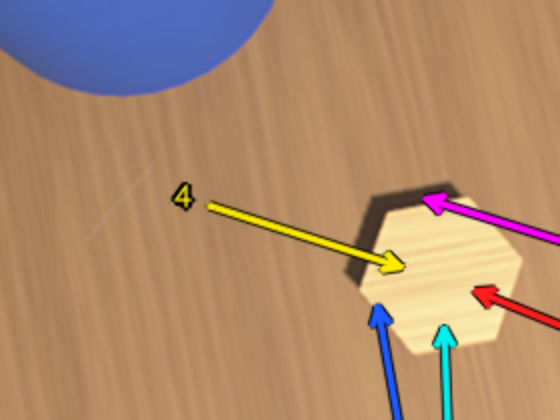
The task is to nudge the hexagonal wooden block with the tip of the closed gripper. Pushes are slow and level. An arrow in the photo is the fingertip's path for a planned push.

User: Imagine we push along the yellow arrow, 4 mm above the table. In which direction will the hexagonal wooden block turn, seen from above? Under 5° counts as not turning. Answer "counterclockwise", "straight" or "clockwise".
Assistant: straight
